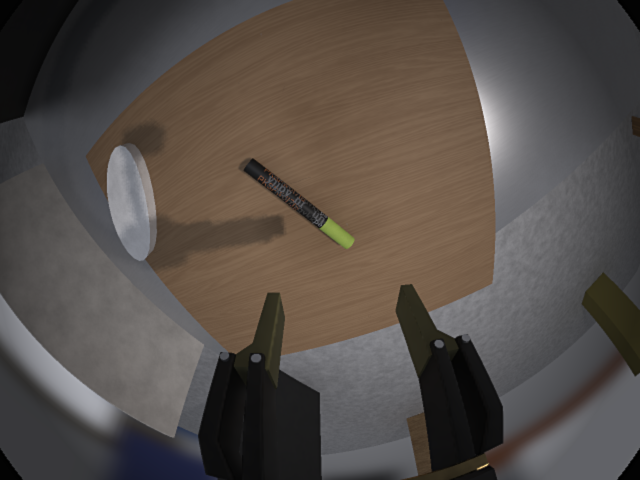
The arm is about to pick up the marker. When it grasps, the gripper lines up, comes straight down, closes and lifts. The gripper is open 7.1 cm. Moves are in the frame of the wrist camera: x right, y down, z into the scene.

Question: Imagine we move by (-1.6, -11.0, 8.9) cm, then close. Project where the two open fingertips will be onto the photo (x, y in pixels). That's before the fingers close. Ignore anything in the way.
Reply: (281, 170) and (352, 166)

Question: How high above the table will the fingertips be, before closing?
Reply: 0.6 cm

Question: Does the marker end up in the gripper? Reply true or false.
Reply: false
